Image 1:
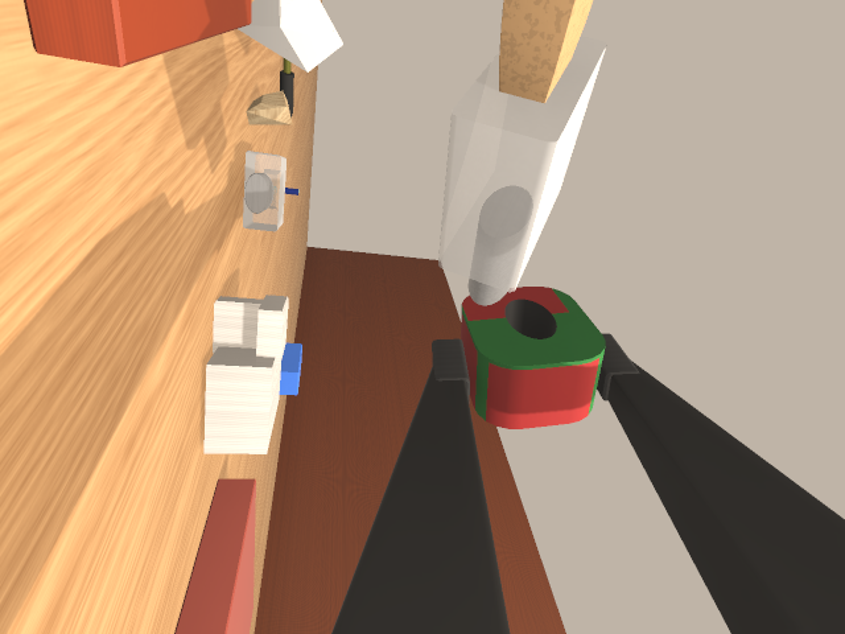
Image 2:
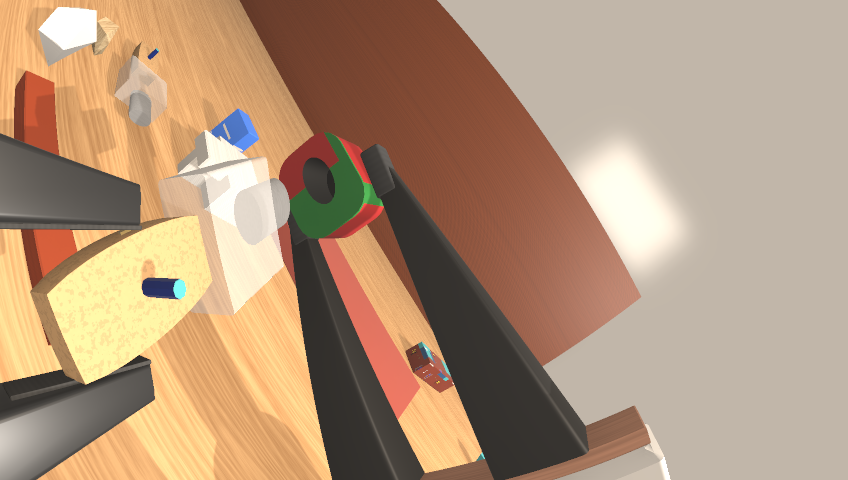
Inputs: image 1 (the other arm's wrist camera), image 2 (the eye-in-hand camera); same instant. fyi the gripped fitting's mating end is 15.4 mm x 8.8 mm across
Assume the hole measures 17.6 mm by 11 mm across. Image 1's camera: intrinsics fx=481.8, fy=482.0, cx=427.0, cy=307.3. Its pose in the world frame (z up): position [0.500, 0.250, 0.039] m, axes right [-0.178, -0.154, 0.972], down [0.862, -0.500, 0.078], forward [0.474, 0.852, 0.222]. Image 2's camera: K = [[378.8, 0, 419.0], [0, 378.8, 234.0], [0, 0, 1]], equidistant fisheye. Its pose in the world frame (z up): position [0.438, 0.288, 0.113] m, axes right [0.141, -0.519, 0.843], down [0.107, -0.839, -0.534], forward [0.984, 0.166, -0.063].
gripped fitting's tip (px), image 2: (277,201)
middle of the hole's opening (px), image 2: (318,180)
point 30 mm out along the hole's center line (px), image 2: (258,166)
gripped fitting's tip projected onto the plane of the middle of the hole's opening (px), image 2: (299,204)

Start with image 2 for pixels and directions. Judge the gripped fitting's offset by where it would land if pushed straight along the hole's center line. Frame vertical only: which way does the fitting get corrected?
Toward the top

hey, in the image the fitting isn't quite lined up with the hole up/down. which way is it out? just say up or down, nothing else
down

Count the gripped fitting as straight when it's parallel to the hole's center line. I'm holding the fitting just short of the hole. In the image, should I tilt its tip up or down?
Down

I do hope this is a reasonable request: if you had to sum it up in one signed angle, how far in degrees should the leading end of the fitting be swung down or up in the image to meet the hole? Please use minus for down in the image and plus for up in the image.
-15°

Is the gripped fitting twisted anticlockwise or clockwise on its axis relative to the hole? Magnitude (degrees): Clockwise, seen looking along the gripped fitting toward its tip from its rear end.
32° clockwise

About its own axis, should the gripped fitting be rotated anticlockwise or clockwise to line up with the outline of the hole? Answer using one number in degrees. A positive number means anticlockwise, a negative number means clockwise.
32
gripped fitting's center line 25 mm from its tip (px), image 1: (513,182)

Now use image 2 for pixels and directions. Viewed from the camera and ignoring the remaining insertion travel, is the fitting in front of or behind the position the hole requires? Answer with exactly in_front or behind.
behind

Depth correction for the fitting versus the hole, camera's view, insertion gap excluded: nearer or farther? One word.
nearer

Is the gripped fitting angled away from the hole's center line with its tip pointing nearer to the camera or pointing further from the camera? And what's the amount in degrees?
15° further
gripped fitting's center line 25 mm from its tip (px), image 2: (236,224)
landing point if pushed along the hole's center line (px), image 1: (488,327)
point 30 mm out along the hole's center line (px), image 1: (543,189)
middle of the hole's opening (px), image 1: (530,317)
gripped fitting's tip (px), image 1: (491,280)

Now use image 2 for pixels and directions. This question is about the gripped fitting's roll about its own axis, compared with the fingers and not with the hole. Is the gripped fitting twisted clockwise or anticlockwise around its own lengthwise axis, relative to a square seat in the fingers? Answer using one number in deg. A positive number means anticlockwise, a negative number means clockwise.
2
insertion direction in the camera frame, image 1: [0.02, 0.86, 0.51]
